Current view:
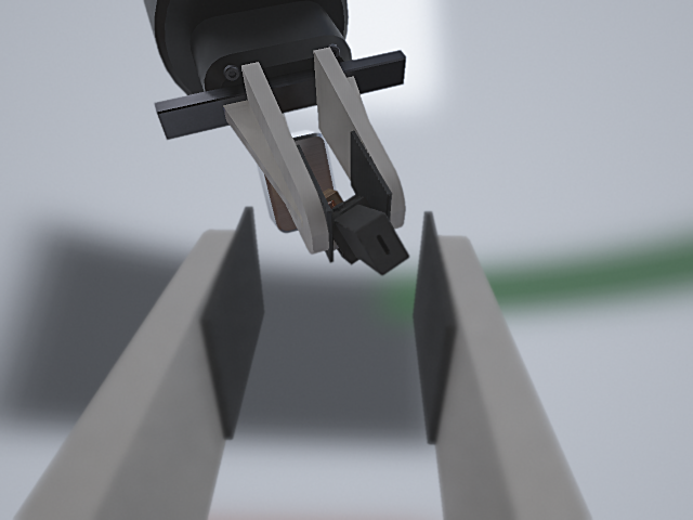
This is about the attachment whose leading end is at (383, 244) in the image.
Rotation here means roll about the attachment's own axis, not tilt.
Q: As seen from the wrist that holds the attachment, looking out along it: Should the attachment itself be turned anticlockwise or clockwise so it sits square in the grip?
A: anticlockwise
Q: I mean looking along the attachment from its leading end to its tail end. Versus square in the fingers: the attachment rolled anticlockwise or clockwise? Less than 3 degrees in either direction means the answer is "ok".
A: anticlockwise
